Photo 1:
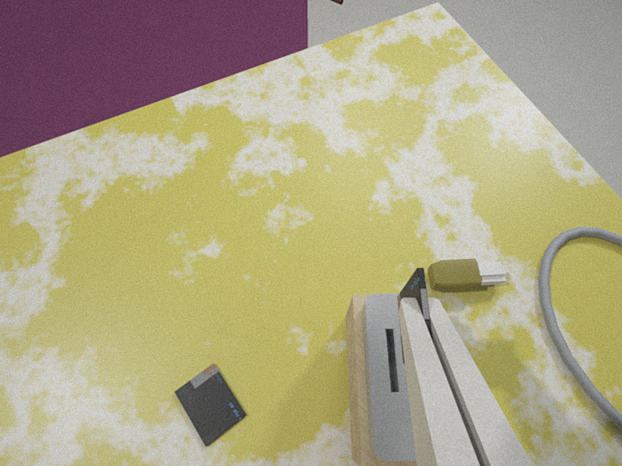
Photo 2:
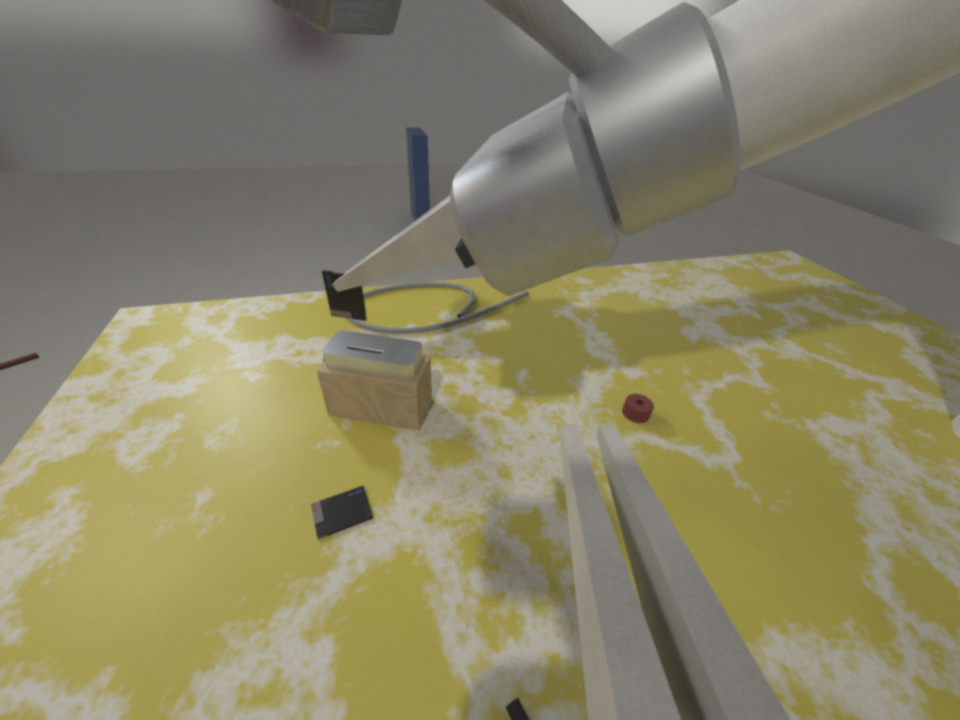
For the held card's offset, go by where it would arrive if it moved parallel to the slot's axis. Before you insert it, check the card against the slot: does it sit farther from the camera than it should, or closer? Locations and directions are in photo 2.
Farther

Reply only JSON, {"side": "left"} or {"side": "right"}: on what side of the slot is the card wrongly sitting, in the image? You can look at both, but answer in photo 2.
{"side": "left"}

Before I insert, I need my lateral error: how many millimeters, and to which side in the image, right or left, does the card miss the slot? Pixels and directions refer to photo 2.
6.4 mm, left

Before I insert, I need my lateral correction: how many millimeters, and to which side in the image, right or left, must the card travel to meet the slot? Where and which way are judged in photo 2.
6.4 mm, right
